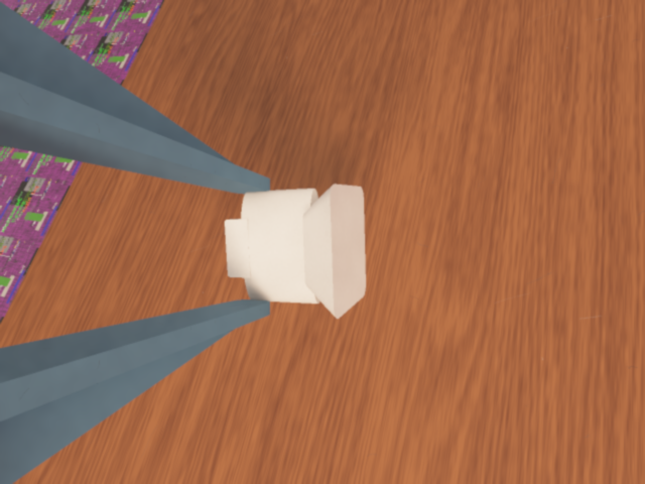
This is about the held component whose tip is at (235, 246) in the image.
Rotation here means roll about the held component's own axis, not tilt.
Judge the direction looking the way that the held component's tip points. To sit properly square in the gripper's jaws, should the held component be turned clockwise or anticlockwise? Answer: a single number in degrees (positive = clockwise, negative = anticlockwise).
6
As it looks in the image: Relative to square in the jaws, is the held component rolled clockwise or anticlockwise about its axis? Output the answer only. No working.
anticlockwise
